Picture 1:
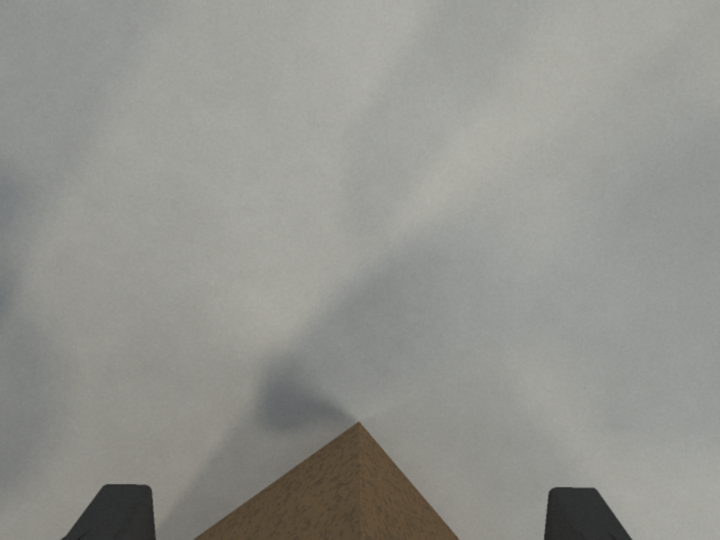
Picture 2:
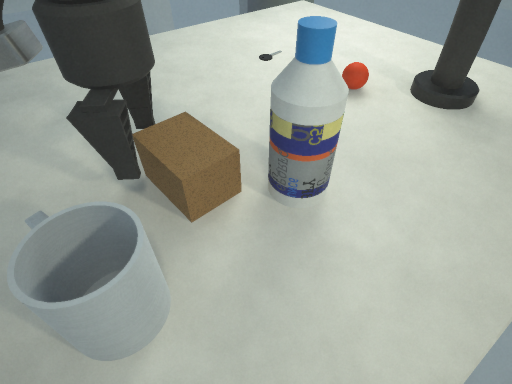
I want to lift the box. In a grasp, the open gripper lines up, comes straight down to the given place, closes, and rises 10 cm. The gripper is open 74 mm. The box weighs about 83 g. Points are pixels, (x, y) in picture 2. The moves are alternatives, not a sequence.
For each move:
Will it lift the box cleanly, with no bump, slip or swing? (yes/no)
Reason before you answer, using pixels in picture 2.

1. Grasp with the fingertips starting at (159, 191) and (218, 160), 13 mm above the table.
Way in: clear.
The fingers overlap it by 43 mm from their tips.
Width at the pads: 63 mm
Once gripped, the pads press on it head-on.
Weight: about 83 g
Center of mass: (188, 163), 2 mm horizontally from the middle of where it's gripped
The pads can hold that.
Answer: yes

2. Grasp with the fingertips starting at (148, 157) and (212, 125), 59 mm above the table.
Way in: clear.
Between the pads: nothing. They close 3 mm short of it.
Answer: no

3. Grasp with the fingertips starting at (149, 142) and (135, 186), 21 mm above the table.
Way in: clear.
The fingers overlap it by 36 mm from their tips.
They meet a corner or a slope.
That's too steep for friction to hold.
Answer: no
